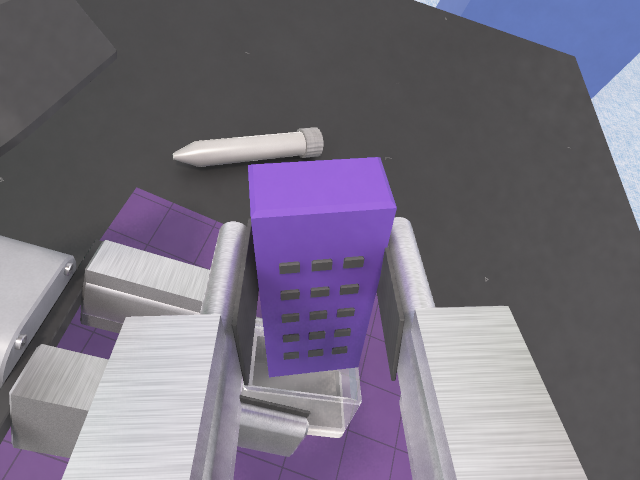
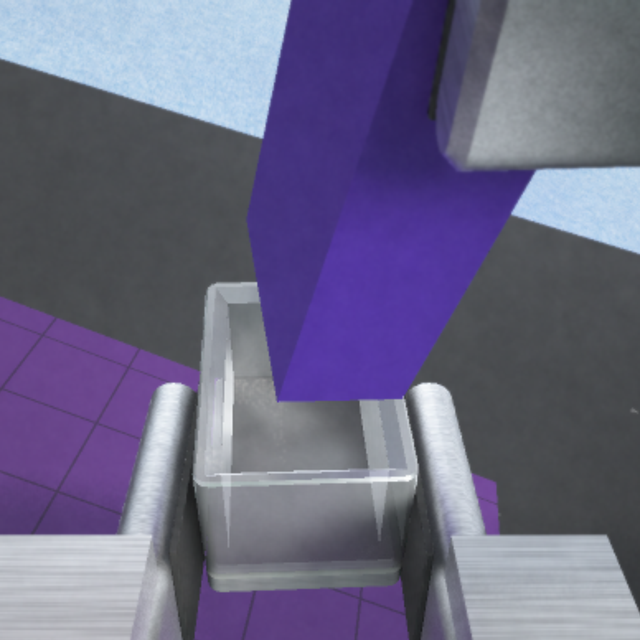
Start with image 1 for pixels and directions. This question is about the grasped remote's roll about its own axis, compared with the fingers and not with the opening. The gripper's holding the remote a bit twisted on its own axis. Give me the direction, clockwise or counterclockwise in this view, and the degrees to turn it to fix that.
Clockwise, 6°
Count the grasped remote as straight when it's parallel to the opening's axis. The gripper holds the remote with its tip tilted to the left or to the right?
The tip is tilted to the right.
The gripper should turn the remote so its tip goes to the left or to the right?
So the tip goes to the left.
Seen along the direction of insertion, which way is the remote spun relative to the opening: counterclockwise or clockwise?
It's spun counterclockwise.
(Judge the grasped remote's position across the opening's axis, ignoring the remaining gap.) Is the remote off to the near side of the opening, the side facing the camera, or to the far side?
near
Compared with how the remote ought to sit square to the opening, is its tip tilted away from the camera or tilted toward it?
Away from the camera
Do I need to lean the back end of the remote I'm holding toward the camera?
No.
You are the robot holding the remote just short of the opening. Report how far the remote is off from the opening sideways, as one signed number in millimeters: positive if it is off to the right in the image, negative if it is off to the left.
+1 mm
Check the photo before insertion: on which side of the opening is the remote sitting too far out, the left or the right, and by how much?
The right, 1 mm
